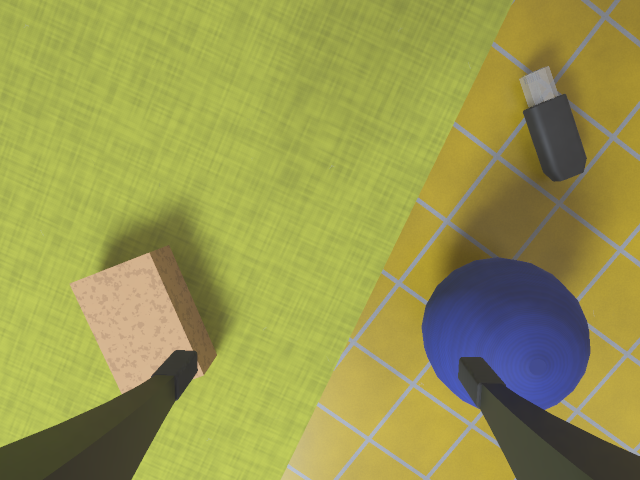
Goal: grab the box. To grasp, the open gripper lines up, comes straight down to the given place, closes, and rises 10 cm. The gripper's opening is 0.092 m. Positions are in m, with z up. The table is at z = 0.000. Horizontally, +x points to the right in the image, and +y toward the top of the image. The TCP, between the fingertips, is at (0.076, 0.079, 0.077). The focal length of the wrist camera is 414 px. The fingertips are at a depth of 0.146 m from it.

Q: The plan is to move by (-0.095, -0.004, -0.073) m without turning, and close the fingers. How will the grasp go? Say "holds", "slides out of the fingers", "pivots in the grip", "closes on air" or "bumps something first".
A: holds

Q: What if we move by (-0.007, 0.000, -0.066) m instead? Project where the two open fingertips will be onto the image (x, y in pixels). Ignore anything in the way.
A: (224, 306) and (403, 310)

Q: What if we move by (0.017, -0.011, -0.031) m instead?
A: (260, 355) and (474, 360)

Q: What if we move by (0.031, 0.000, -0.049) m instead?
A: (296, 317) and (493, 322)

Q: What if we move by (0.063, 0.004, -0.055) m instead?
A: (364, 306) and (556, 310)
